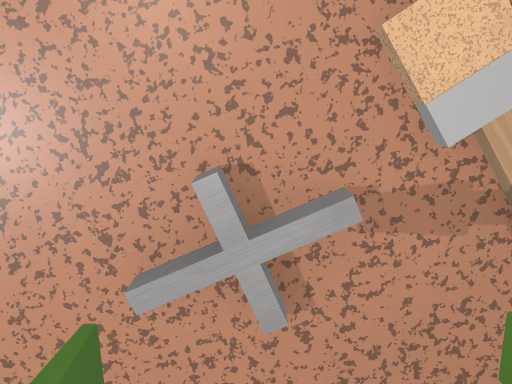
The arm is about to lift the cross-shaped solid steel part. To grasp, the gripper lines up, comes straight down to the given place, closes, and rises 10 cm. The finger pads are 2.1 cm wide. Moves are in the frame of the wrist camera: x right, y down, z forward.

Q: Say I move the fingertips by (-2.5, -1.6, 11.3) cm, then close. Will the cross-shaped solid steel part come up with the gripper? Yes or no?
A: No

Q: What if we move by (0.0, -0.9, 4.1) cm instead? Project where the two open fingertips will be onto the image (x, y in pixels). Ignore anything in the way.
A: (145, 286) and (433, 278)

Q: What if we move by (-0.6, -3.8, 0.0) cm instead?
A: (78, 217) and (479, 207)

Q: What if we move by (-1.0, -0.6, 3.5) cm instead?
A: (112, 301) and (414, 292)
